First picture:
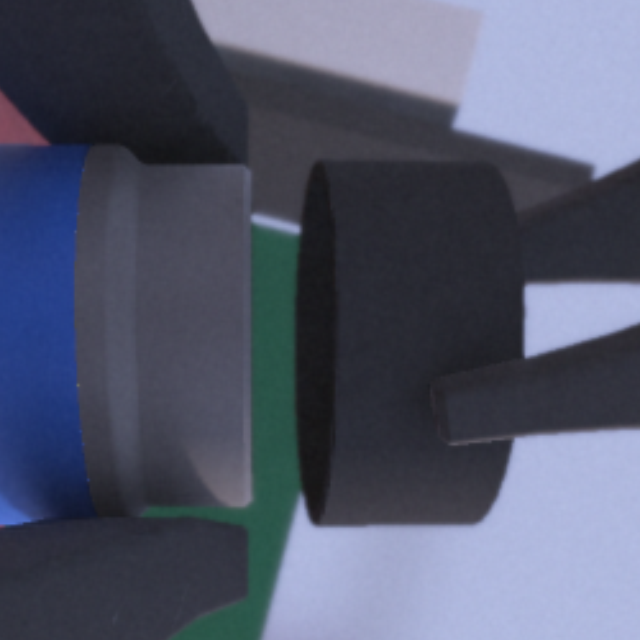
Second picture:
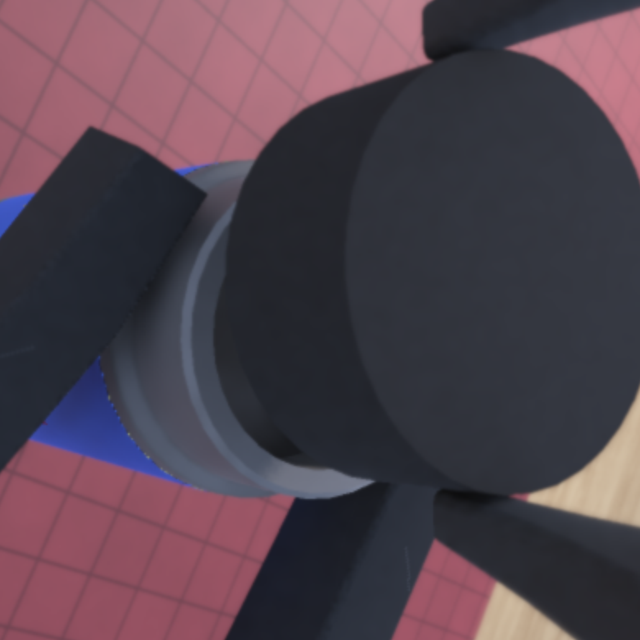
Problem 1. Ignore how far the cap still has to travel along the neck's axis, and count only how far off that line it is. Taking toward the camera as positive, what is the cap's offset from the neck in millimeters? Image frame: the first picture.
-6.6 mm
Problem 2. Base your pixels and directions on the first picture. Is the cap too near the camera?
No
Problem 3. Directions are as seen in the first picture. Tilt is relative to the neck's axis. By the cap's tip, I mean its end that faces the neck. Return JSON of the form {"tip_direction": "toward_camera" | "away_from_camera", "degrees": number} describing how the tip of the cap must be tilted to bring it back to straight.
{"tip_direction": "away_from_camera", "degrees": 4}
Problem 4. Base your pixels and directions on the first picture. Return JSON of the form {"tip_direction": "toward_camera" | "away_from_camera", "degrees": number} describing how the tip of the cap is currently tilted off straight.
{"tip_direction": "toward_camera", "degrees": 4}
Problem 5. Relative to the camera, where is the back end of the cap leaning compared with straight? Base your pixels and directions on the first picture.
Away from the camera
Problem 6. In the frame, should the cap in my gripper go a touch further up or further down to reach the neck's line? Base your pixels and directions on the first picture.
up
